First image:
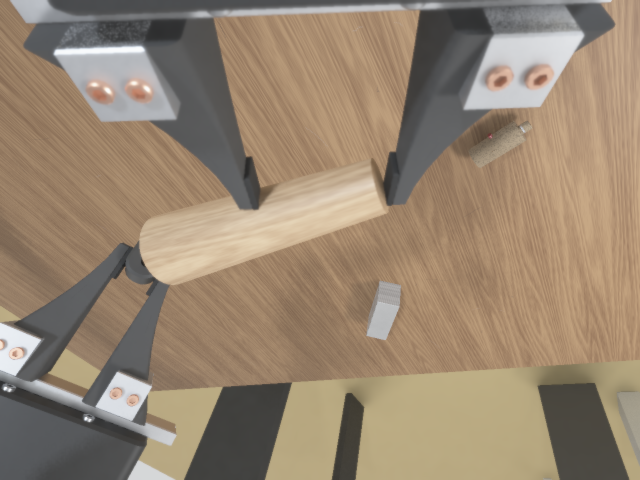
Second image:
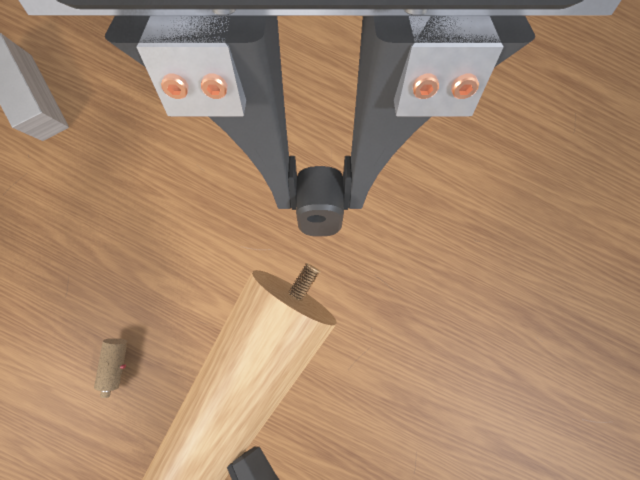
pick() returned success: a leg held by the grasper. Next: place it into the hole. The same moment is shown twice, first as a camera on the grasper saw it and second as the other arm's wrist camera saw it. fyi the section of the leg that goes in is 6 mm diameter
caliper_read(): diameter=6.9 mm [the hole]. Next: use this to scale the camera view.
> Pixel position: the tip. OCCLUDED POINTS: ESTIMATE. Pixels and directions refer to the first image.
(150,255)

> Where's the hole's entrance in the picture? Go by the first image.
(148,261)

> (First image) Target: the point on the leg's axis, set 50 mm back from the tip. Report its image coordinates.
(239,228)

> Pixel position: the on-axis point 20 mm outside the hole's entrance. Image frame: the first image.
(151,249)

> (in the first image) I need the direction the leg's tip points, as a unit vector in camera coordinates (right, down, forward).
[-0.91, 0.24, 0.35]

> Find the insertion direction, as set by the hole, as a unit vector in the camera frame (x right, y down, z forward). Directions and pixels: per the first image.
[-0.47, 0.31, 0.83]

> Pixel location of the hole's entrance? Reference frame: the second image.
(316,219)

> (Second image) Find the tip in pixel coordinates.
(313,267)

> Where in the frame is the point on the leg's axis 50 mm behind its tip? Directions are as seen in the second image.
(235,392)

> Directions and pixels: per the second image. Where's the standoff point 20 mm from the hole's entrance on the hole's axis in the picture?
(316,273)

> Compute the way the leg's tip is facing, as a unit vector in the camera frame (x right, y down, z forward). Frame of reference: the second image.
[0.53, -0.85, -0.04]

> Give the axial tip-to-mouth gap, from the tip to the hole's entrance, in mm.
18.2 mm

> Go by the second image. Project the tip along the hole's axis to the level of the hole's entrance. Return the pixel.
(313,216)

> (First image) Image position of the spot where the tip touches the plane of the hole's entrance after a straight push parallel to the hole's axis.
(148,265)

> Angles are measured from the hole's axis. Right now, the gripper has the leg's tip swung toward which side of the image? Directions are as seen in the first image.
Left

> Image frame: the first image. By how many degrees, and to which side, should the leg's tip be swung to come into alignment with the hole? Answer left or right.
37 degrees, right

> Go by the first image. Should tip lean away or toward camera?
away

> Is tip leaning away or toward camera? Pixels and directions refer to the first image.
toward

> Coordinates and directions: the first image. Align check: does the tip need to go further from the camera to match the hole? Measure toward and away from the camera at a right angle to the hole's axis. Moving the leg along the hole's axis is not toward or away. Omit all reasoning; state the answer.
Yes

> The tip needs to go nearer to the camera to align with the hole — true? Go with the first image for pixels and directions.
No

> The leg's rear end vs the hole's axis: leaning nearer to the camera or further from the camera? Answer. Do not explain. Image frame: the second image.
Further

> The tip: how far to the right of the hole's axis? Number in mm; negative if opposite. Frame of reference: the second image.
-1.0

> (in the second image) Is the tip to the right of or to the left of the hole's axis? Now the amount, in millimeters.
Left, 1.0 mm
